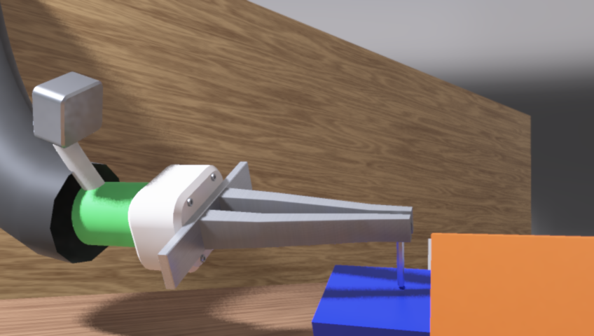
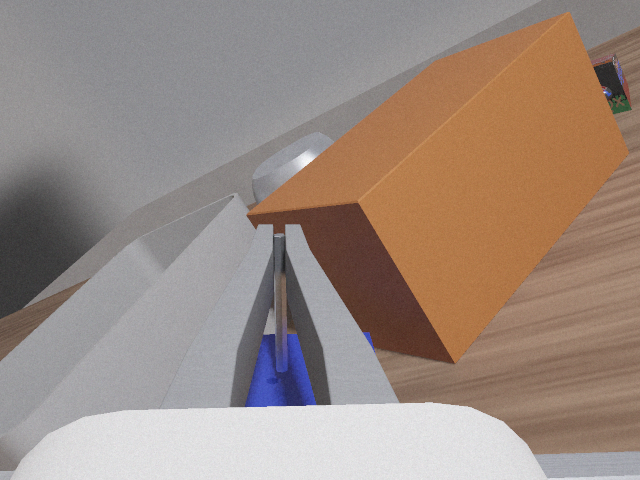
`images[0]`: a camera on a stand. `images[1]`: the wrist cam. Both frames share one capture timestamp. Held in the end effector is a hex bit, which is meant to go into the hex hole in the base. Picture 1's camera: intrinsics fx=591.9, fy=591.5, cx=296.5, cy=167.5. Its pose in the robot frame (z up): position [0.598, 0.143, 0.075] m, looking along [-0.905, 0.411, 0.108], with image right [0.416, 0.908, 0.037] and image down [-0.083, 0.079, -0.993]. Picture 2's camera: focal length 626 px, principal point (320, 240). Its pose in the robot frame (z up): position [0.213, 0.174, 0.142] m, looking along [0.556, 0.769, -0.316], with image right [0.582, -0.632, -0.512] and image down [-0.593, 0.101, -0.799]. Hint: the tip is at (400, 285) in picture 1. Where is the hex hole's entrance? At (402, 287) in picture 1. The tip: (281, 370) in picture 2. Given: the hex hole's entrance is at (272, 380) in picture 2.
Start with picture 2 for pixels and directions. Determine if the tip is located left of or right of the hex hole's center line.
Right

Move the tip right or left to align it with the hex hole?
Left

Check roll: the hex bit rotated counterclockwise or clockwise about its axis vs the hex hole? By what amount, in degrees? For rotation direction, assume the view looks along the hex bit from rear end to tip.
Unclear from this view: somewhere between 5° clockwise and 29° counterclockwise. A closer look or another angle would help.

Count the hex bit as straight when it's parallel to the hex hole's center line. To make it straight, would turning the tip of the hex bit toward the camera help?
No

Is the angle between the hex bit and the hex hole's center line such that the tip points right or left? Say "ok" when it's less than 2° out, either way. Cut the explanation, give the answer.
ok
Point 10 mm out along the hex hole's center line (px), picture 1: (401, 273)
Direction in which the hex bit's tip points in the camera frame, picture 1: [0.09, 0.91, 0.41]
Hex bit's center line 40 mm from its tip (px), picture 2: (279, 258)
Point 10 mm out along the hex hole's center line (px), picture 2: (272, 355)
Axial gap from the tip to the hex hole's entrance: 4.2 mm
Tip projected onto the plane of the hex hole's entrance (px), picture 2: (281, 381)
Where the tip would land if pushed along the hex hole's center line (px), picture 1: (401, 290)
